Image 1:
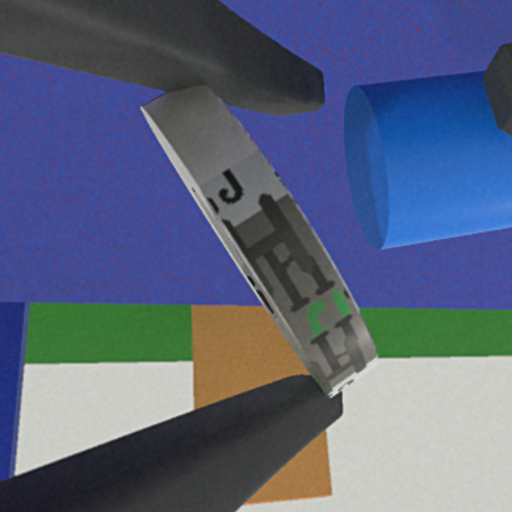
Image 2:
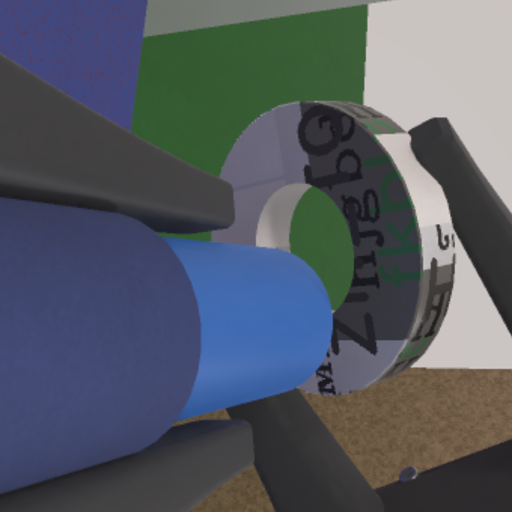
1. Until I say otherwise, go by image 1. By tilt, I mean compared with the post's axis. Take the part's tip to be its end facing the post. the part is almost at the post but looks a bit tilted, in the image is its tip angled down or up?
its tip is angled up.

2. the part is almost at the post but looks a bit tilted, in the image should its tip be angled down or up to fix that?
its tip should be angled down.

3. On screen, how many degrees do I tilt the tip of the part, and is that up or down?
23°, down

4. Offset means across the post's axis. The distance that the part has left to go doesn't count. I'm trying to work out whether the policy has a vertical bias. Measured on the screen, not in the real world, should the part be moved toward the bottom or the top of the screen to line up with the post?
Top

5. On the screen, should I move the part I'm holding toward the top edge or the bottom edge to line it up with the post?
top

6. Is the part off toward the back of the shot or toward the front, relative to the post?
Toward the back

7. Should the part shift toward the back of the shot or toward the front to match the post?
Toward the front

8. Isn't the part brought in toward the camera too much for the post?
No
